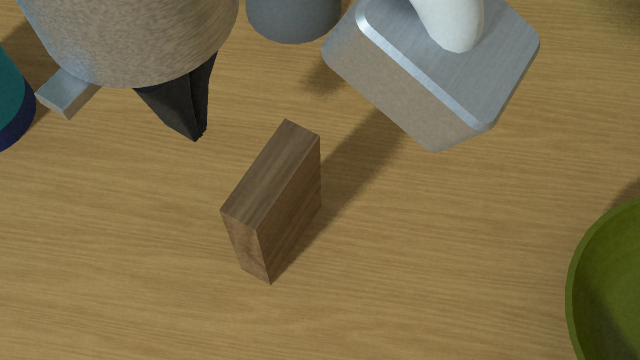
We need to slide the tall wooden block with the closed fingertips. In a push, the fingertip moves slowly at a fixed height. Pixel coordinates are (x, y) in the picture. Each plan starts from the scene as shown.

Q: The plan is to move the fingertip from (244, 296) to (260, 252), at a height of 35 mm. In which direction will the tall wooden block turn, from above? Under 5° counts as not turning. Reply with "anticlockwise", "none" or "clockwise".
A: none

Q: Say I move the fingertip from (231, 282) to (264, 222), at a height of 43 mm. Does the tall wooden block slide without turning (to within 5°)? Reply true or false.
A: true
